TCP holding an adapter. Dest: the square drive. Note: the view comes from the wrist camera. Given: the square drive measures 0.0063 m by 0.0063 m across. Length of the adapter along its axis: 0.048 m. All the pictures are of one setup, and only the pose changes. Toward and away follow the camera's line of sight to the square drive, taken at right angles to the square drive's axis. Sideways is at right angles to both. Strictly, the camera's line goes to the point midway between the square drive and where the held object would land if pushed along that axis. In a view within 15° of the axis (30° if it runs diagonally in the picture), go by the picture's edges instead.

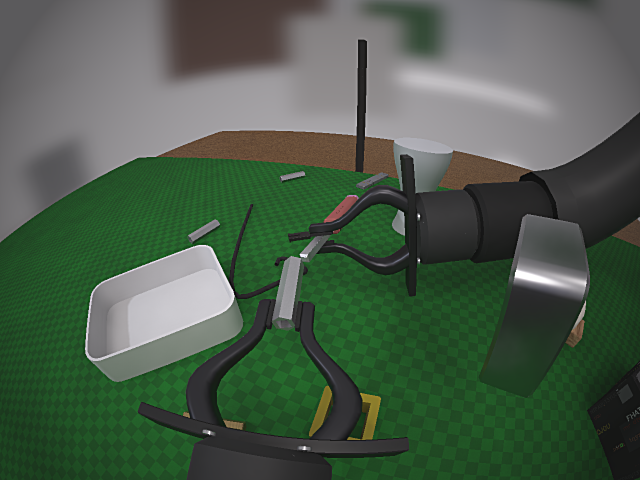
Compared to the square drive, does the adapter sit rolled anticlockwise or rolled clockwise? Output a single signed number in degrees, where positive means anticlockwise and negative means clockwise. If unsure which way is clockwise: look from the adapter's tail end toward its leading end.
+3
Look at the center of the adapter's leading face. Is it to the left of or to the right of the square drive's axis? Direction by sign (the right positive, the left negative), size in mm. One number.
-3
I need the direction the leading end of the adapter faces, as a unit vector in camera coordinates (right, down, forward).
[0.05, -0.61, 0.79]

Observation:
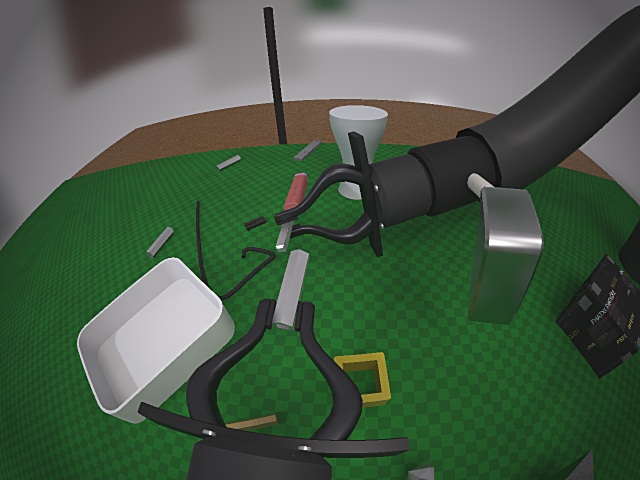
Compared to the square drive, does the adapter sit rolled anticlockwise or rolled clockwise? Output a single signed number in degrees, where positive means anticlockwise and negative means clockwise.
-15
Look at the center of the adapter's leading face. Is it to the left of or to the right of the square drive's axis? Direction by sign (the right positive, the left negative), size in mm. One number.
+14
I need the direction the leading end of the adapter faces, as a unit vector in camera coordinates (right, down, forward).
[0.16, -0.78, 0.60]

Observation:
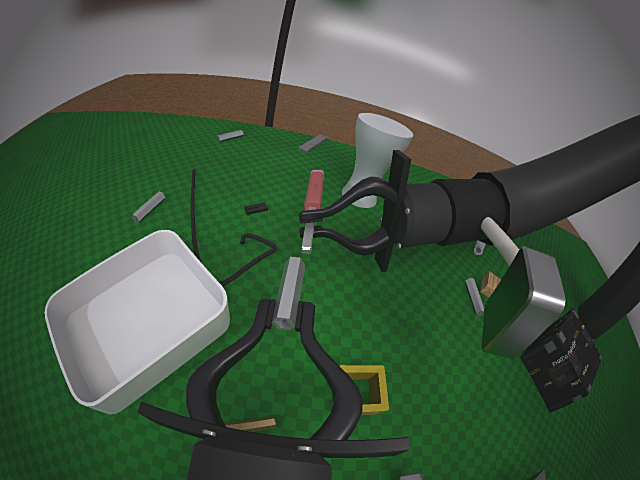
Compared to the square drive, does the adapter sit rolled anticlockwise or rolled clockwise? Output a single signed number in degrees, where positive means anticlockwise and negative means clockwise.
+26
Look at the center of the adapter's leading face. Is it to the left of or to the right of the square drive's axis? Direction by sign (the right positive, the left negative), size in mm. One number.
-6
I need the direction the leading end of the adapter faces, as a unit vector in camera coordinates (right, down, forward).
[0.07, -0.61, 0.79]

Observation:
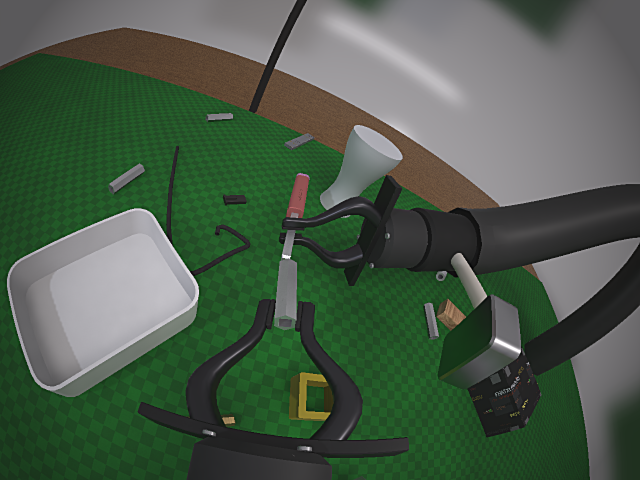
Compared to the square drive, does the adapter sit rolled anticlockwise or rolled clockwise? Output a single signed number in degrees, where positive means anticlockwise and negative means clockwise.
+6
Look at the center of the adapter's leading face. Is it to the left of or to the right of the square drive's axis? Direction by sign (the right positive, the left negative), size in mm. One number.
+2
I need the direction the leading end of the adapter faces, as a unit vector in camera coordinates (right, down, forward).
[-0.06, -0.56, 0.83]

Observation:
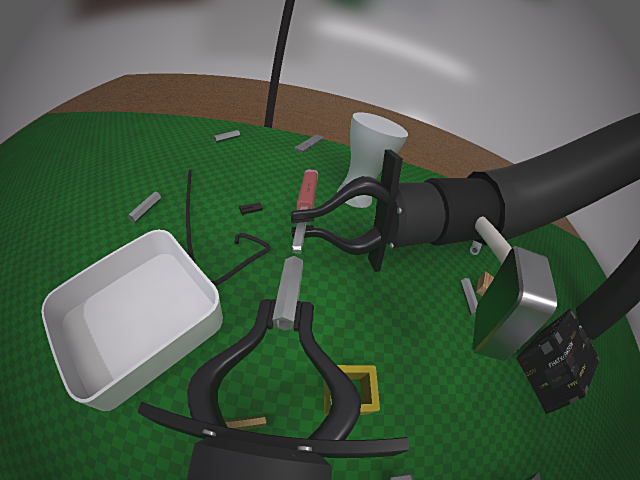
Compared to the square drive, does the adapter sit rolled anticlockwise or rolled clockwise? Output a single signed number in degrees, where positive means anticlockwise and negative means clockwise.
0
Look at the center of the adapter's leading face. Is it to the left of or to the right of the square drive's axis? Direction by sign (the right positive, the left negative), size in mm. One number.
0
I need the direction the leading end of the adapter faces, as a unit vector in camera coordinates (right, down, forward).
[0.05, -0.61, 0.79]

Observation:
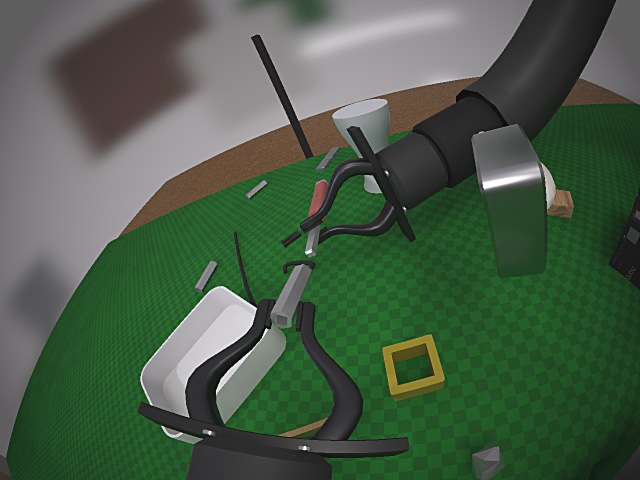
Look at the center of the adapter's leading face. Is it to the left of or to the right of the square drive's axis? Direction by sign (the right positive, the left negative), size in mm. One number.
-3
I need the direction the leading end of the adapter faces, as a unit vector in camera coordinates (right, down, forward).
[0.19, -0.43, 0.88]

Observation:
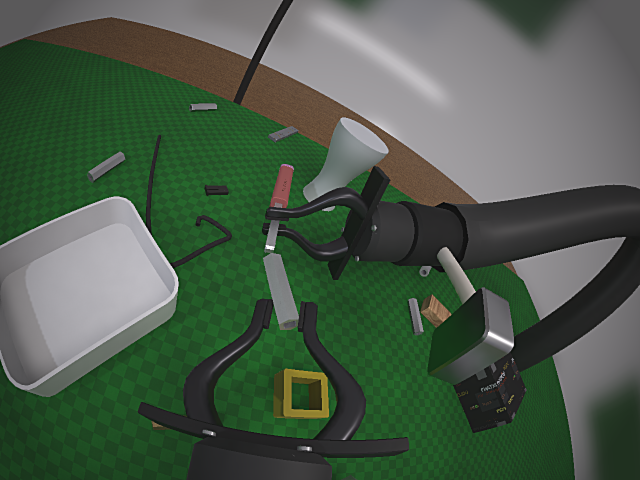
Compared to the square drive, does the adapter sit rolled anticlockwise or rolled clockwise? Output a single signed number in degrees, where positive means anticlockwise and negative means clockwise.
+17
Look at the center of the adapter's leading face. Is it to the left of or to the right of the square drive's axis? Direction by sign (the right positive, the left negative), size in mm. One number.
+3
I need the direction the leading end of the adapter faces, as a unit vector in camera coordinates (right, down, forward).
[-0.30, -0.69, 0.66]

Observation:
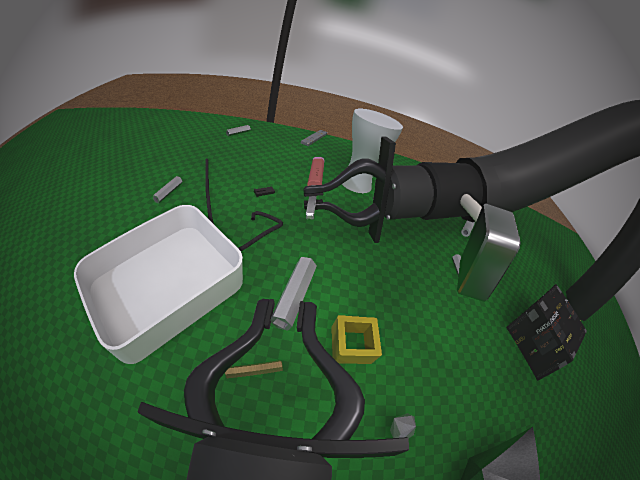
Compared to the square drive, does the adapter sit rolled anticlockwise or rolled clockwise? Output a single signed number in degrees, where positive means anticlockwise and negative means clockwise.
-27
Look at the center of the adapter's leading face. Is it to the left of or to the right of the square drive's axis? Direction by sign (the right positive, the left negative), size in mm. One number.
+3
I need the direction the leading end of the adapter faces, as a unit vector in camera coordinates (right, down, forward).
[0.26, -0.61, 0.75]
